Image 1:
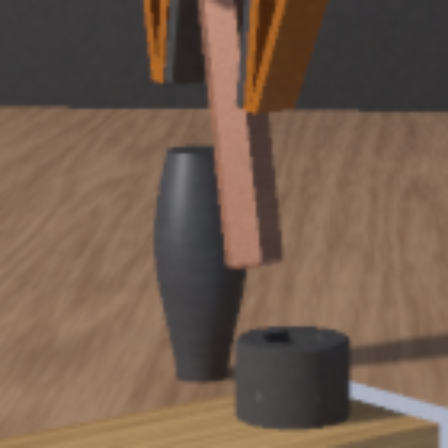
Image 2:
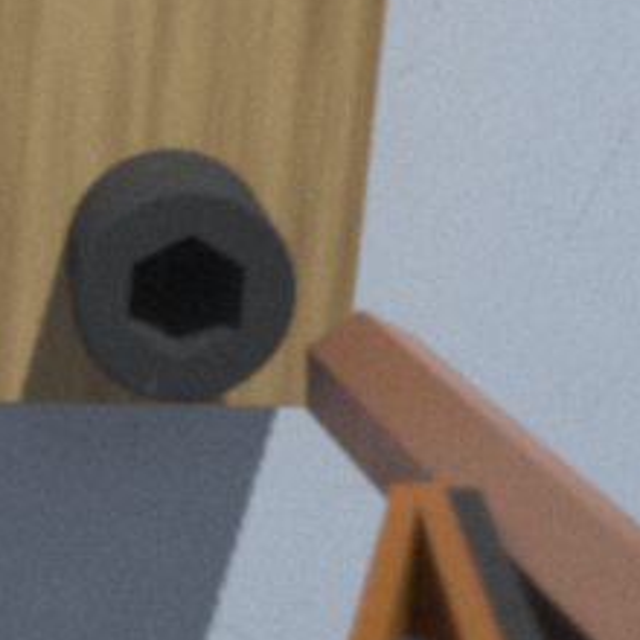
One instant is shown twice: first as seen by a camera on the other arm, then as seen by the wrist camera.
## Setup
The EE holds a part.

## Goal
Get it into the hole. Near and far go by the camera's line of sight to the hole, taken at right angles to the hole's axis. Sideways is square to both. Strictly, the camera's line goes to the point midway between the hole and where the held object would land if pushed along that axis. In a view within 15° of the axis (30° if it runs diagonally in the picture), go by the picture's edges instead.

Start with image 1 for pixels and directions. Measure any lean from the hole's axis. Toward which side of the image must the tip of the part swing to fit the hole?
Left
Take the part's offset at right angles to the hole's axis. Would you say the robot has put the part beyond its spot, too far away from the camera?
Yes
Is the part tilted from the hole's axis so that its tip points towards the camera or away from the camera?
Towards
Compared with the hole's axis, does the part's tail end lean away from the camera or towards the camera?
Away
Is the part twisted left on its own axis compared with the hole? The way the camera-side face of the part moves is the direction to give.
No
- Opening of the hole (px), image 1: x=293, y=337
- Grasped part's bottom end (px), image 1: x=255, y=265
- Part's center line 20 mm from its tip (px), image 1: x=241, y=137
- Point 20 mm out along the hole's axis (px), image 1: x=293, y=208
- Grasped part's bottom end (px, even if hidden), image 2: x=355, y=367
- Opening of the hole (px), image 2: x=186, y=297
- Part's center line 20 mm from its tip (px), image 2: x=490, y=498
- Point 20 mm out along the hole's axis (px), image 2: x=226, y=406
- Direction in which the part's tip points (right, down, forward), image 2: [-0.30, -0.22, 0.93]
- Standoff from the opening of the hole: 9 mm
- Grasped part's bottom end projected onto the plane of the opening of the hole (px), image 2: x=326, y=320
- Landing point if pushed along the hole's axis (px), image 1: x=255, y=324
